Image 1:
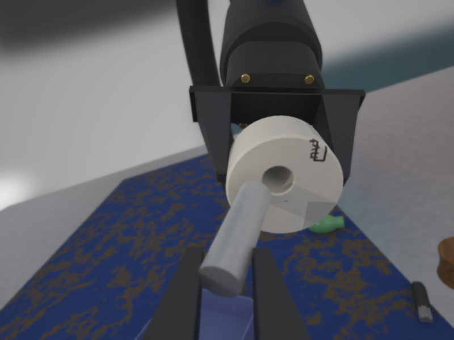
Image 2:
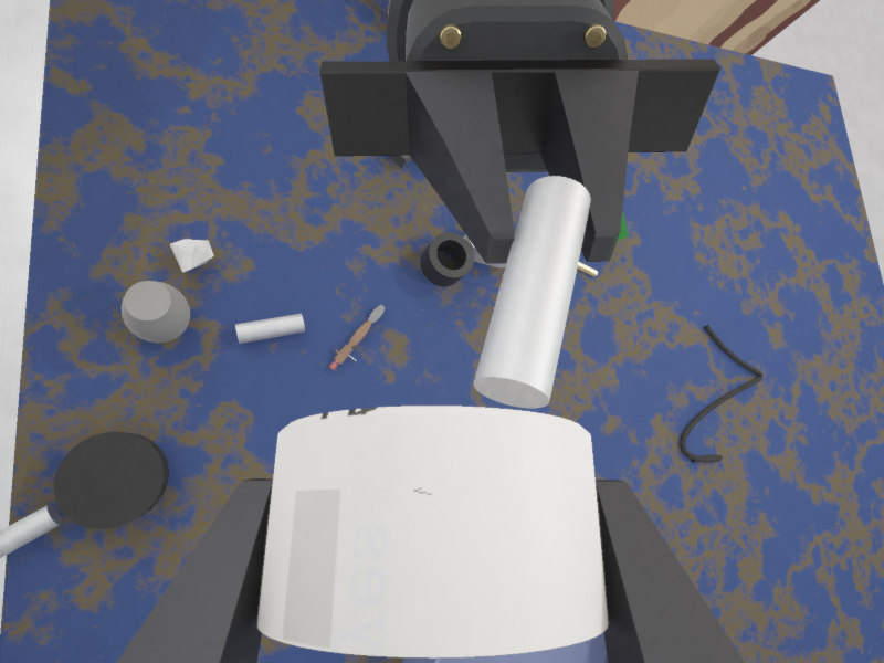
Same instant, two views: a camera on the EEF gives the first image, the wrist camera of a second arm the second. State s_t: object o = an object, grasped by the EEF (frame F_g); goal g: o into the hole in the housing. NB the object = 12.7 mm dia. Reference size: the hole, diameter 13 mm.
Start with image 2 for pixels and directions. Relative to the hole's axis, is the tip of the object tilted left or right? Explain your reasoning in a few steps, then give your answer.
Tip at (510, 393)
30 mm back along its center line: (546, 246)
If it were straight, that would be at (504, 234)
The difference has a component of 43.1 px right
At about 5.42 px/mm, that's 43.1 / 5.42 = 8.0 mm
Its tail end leans asin(8.0 / 30) = 15° that way, so its tip points left
Answer: left
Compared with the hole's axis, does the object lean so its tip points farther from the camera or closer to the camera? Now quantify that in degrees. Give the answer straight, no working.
6° closer
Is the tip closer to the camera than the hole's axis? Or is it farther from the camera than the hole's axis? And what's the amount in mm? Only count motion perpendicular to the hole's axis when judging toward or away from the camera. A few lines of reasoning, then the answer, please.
Image 2: tip at (510, 393), hole at (454, 431)
Image 1: tip at (255, 194), hole at (277, 181)
Let g be the gap along the axis, d the offset away from image 2's camera, and s the offset to the right in image 2
s ≈ 9.2 mm
In image 2 it looks 6.2 mm out along the axis: 0.99 g - 0.16 d + 0.01 s = 6.2
In image 1 it looks 3.1 mm out along the axis: 0.51 g + 0.79 d - 0.34 s = 3.1
Solving: g = 6.7 mm, d = 3.5 mm
Answer: 3.5 mm farther
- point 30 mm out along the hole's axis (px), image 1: (289, 228)
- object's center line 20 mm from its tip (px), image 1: (241, 228)
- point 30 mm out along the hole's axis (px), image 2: (453, 259)
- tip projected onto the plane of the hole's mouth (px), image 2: (512, 434)
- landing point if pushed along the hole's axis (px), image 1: (254, 185)
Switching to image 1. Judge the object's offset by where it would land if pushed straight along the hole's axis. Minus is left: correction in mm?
9.8 mm
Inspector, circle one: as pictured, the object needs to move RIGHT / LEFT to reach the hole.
Right
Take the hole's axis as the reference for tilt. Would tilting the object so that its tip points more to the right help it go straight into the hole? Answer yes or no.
no
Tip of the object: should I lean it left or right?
Left.
